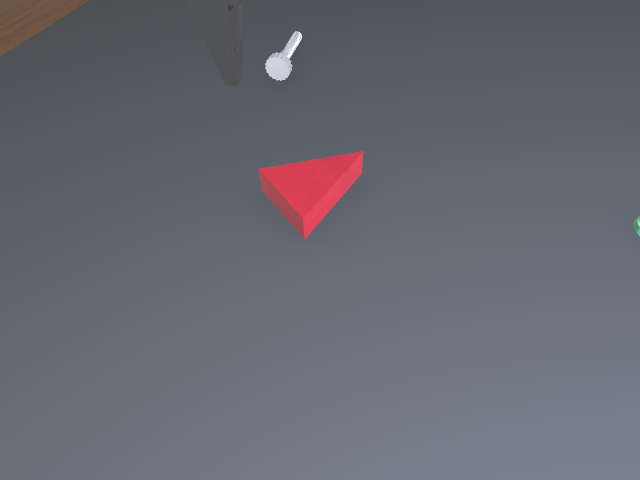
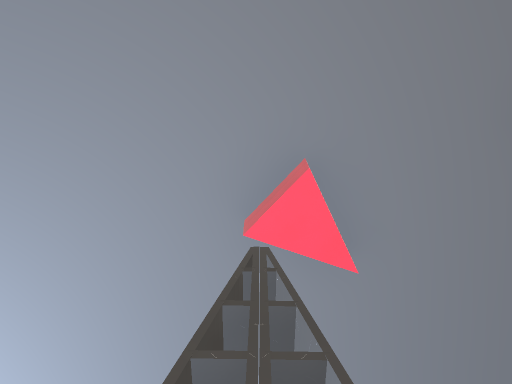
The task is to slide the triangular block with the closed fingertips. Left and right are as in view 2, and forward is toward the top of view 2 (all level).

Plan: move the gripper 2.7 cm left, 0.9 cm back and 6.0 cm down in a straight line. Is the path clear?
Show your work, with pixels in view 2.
Path of the gripper's tip: (259, 255) to (208, 212)
Height above the table: 10.9 cm to 4.9 cm
Nothing is in the way.
Answer: Yes.
